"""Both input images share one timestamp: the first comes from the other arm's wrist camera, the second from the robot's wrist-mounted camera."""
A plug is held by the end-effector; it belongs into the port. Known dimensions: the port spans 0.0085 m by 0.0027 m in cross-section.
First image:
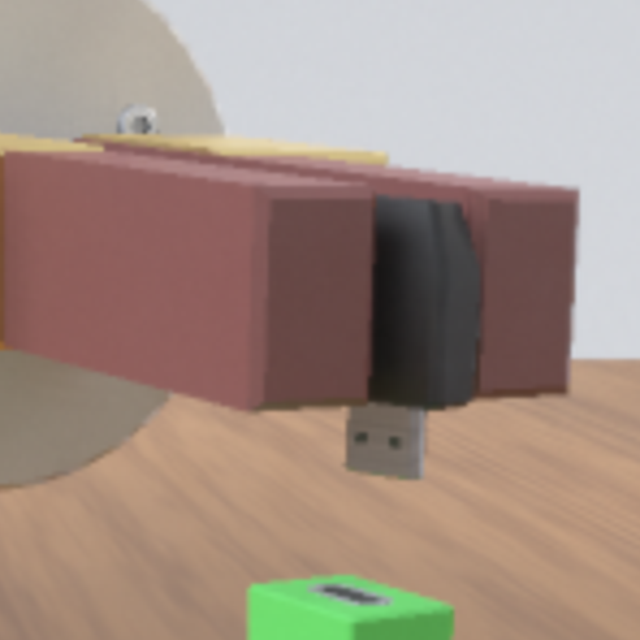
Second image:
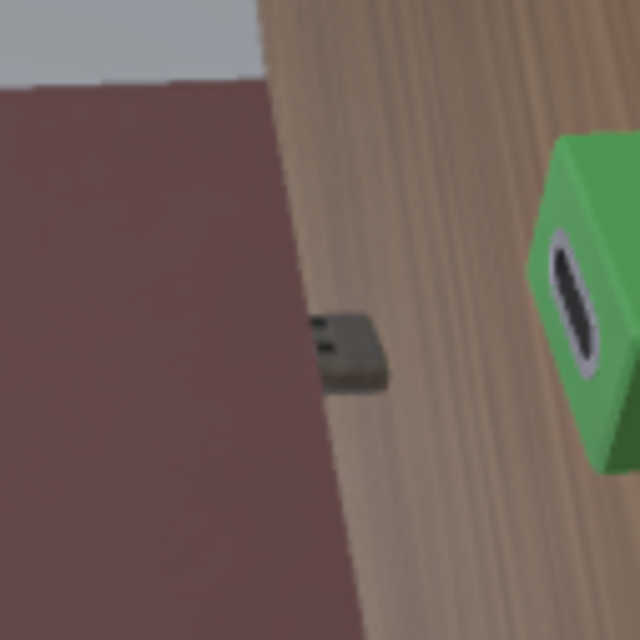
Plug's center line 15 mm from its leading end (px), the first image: (392, 312)
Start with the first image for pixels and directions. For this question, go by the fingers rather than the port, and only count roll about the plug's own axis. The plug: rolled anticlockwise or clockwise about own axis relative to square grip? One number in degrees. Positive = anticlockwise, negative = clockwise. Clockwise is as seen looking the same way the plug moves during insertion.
+20.8
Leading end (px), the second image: (377, 351)
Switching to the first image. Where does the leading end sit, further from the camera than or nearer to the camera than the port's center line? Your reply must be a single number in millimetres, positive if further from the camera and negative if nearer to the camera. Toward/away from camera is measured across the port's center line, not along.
+2
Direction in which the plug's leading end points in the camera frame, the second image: [1.00, -0.05, -0.04]
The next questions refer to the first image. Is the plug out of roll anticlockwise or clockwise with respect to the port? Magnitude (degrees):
Anticlockwise, 20.8°
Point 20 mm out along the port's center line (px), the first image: (354, 379)
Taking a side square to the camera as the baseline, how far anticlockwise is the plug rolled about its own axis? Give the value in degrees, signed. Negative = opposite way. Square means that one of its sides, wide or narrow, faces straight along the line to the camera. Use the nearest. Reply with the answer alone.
-33.8
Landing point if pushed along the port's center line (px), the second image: (562, 341)
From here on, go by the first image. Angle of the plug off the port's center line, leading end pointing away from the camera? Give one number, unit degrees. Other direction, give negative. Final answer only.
+0.2
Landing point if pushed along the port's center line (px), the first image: (380, 591)
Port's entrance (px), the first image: (349, 594)
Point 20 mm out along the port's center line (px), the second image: (231, 320)
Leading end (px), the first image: (383, 474)
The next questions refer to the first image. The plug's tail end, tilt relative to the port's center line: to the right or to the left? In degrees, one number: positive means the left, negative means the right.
-1.6
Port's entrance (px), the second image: (573, 302)
